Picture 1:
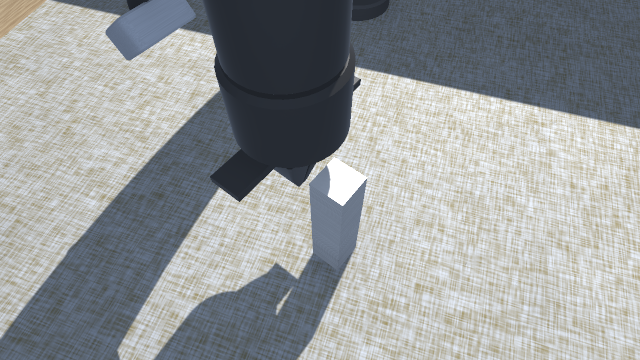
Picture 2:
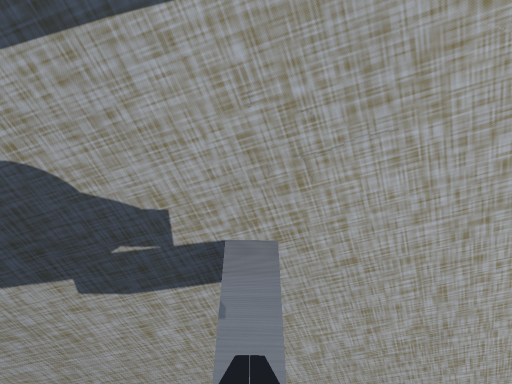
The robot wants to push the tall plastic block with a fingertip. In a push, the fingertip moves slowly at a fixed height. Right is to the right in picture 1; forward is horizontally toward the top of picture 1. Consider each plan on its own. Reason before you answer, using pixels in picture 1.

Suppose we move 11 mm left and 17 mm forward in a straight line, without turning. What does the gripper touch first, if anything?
Path of the gripper's tip: (297, 179) to (283, 161)
Height above the table: 78 mm to 78 mm
Nothing is in the way.
Answer: Nothing

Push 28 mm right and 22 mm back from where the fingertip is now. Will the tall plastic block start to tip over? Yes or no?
Center of mass: (336, 220)
Path: (297, 179) to (335, 205)
The push is 78 mm up, and the edge of the base is 13 mm past the center of mass.
Tipping takes table friction over about 0.2, and most tables have more.
Answer: Yes

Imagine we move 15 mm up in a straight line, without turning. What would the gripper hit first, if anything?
Path of the gripper's tip: (297, 179) to (296, 168)
Height above the table: 78 mm to 93 mm
Nothing is in the way.
Answer: Nothing
